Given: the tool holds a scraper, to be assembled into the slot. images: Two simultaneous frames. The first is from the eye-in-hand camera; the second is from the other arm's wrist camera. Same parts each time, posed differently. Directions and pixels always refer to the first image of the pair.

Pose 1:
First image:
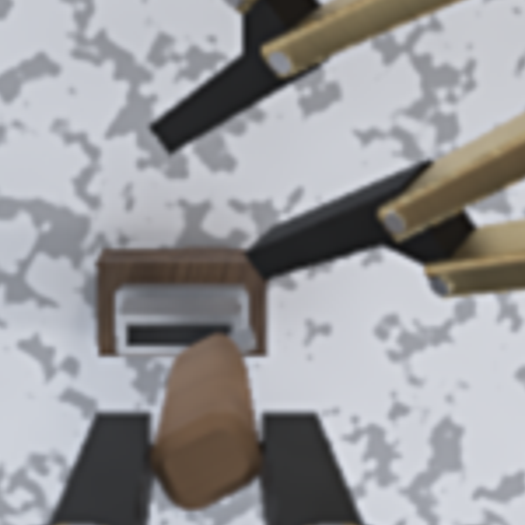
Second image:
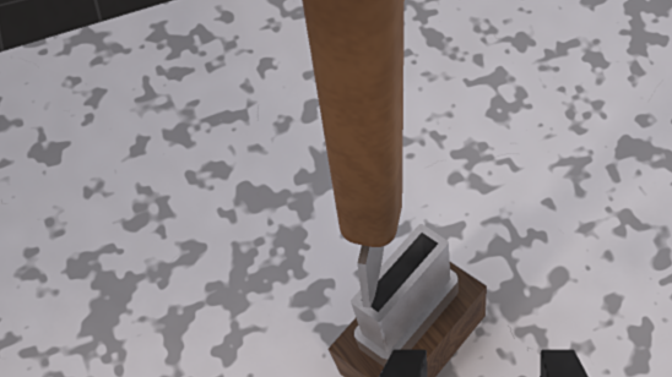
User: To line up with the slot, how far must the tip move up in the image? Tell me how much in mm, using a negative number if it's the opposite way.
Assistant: 1.8
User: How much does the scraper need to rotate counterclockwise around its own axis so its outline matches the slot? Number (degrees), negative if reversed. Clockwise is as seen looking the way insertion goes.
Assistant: -28
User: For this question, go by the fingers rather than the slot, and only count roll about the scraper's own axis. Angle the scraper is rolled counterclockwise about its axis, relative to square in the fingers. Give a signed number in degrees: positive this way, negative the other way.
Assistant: 28
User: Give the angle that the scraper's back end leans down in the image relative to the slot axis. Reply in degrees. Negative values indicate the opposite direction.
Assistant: -6
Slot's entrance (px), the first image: (179, 335)
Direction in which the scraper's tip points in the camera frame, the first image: [0.01, -0.20, 0.98]

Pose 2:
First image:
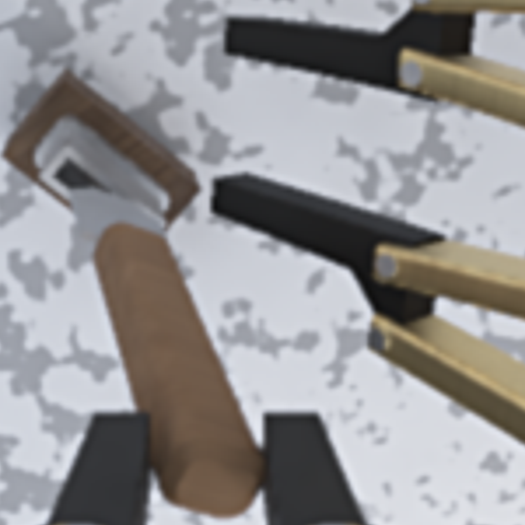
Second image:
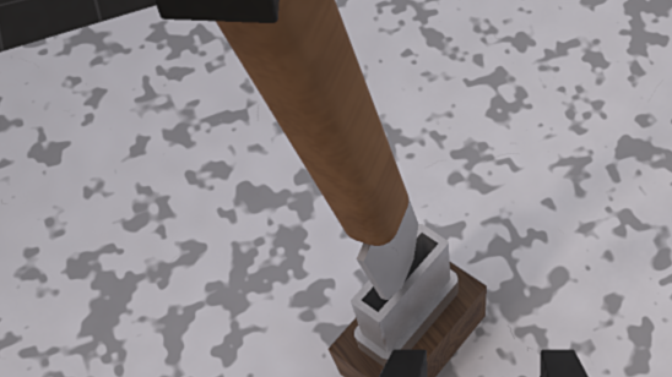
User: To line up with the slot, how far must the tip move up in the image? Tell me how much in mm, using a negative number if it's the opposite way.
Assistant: -1.5
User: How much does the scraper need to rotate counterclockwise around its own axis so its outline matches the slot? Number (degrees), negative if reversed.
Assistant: -16
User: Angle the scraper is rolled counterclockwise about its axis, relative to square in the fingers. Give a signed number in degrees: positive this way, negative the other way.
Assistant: -25
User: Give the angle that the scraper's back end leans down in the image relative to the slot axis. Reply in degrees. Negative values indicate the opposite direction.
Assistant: 6
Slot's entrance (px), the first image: (103, 201)
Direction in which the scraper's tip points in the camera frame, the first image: [-0.19, -0.50, 0.85]
